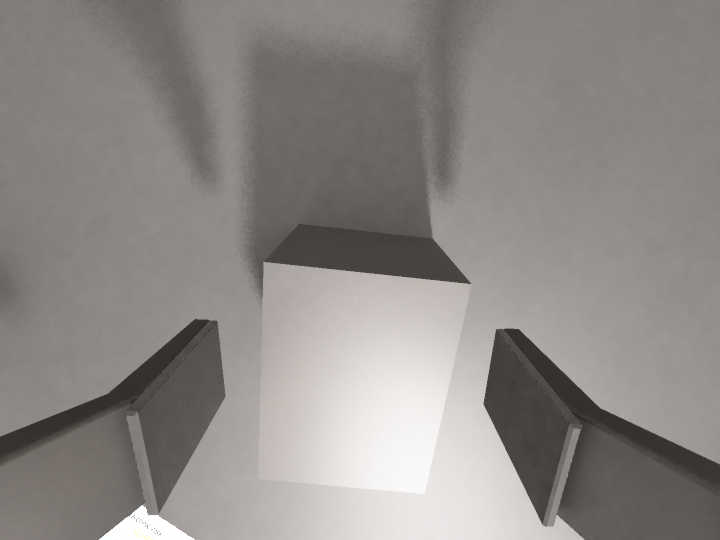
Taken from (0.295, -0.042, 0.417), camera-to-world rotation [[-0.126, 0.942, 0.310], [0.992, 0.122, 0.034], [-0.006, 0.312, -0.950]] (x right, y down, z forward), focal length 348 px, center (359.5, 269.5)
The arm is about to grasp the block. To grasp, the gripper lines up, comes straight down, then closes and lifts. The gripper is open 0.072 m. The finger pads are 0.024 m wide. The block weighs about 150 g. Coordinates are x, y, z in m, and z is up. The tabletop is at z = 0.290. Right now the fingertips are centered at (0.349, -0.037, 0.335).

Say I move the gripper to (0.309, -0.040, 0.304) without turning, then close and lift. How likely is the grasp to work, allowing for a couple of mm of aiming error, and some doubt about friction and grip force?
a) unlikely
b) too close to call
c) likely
a

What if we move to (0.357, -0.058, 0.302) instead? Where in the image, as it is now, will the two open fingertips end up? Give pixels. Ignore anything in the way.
(198, 322) and (394, 328)

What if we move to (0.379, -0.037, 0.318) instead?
(241, 406) and (450, 412)

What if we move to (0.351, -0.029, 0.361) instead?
(211, 444) and (565, 454)
